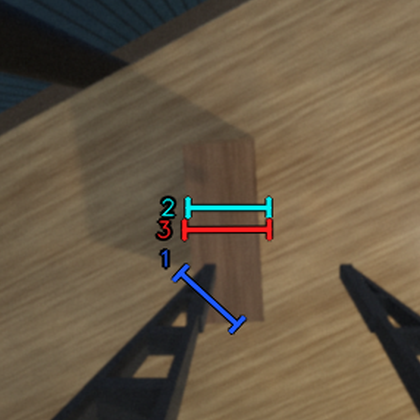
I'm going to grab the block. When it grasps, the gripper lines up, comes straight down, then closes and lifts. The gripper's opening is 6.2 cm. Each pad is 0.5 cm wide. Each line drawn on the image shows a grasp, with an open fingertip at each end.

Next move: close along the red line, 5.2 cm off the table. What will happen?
It's held firmly, and lifts cleanly.
